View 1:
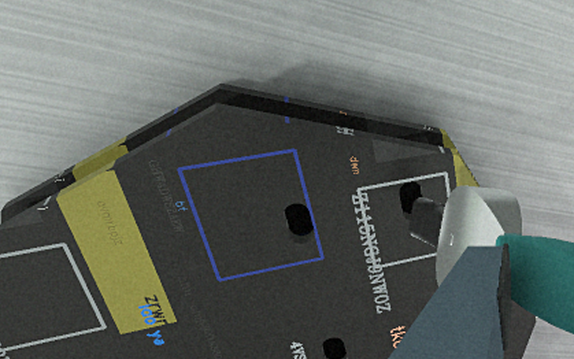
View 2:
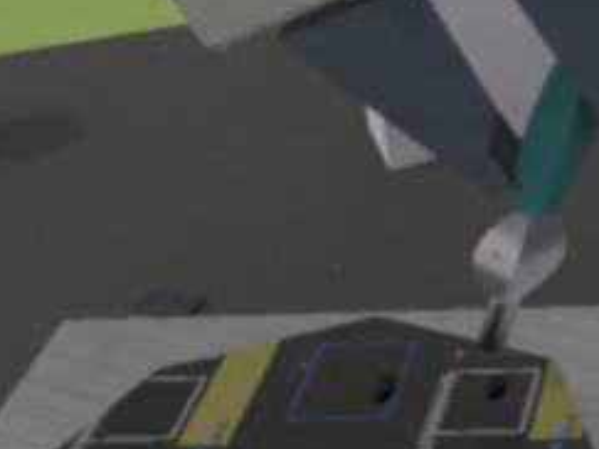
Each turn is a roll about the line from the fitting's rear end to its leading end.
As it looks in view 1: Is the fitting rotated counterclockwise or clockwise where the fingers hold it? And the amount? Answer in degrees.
clockwise, 15°
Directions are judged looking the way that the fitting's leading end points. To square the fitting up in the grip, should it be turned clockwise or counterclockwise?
counterclockwise
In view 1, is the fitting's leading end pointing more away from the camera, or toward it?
away
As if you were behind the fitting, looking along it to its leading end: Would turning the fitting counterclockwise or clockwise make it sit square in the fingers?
counterclockwise
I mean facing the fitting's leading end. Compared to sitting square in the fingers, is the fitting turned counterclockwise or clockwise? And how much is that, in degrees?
counterclockwise, 15°
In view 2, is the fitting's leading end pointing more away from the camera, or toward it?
away
